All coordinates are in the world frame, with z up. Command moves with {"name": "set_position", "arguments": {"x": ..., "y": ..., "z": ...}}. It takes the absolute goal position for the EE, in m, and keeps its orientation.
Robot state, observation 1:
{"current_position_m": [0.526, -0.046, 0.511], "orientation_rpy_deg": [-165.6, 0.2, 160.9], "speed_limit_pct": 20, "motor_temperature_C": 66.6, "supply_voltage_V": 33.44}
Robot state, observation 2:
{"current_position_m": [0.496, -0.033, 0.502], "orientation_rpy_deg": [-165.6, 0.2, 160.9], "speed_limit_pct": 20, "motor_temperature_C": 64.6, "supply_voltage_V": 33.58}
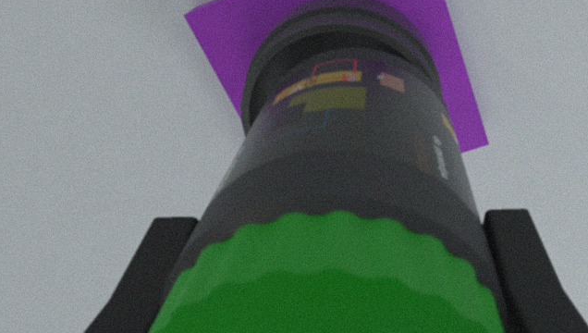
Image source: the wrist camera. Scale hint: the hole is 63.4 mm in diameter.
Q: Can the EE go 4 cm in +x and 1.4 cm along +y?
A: {"name": "set_position", "arguments": {"x": 0.536, "y": -0.019, "z": 0.502}}
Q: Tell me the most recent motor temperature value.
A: 64.6 C
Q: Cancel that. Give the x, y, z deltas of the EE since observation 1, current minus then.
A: [-0.030, 0.013, -0.009]
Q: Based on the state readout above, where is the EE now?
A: [0.496, -0.033, 0.502]
